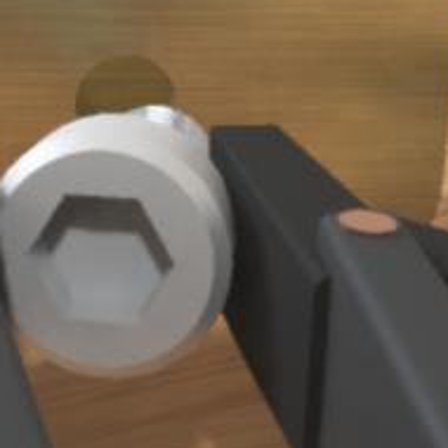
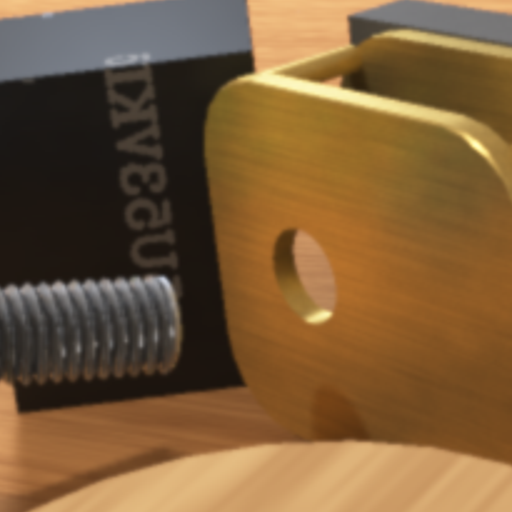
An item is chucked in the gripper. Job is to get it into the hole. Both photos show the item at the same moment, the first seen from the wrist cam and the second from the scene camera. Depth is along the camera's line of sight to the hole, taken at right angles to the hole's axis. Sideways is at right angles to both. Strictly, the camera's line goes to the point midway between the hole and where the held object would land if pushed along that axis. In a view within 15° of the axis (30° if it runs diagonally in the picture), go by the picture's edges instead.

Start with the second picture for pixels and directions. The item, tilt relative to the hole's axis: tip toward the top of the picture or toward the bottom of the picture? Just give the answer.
down
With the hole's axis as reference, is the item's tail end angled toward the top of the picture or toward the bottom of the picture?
up
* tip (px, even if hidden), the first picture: (156, 158)
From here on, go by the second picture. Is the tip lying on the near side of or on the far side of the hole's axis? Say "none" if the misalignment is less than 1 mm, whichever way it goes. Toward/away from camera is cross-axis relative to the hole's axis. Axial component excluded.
none
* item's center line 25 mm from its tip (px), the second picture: (14, 335)
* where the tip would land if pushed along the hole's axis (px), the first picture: (125, 98)
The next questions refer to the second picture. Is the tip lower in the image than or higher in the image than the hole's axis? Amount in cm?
higher, 0.09 cm
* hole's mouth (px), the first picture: (125, 103)
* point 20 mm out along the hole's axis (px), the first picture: (146, 144)
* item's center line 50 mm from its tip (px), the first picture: (112, 237)
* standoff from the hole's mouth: 2.86 cm
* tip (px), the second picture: (165, 324)
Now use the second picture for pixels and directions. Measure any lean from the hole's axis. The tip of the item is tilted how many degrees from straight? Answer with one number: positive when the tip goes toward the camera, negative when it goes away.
+10°
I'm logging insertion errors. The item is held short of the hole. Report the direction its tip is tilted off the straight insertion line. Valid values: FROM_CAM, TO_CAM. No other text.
TO_CAM
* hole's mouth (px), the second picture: (303, 275)
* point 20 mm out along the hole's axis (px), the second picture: (209, 312)
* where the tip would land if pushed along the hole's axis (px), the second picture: (302, 270)
